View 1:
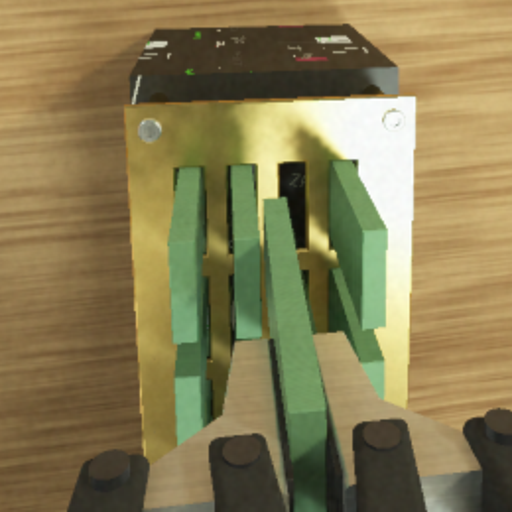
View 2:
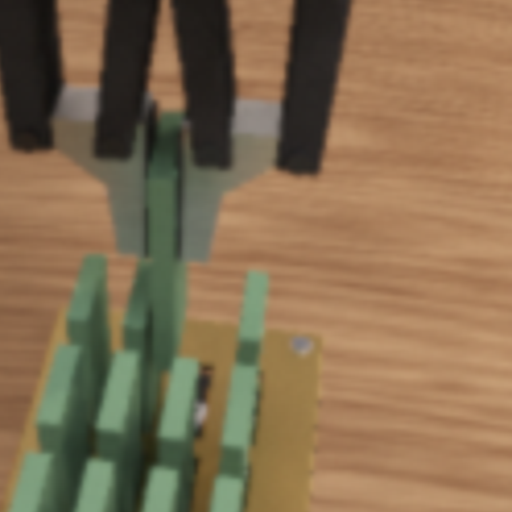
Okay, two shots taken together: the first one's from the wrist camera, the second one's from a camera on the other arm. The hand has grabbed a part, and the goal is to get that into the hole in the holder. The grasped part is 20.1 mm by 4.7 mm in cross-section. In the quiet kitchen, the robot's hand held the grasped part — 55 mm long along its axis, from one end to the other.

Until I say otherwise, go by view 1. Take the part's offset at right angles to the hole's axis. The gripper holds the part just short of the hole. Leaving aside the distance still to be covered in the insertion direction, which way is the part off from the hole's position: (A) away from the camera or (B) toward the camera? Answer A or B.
B

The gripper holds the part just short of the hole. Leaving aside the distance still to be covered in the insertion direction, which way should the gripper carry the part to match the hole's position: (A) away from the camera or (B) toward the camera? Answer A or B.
A

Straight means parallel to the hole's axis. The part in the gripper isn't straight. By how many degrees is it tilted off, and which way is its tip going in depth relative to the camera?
4°, tip toward the camera

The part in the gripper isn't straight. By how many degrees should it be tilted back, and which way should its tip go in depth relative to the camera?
4°, tip away from the camera

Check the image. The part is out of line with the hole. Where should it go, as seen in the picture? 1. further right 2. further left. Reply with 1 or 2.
1

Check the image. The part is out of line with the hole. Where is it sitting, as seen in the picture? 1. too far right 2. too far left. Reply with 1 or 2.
2

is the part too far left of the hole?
yes
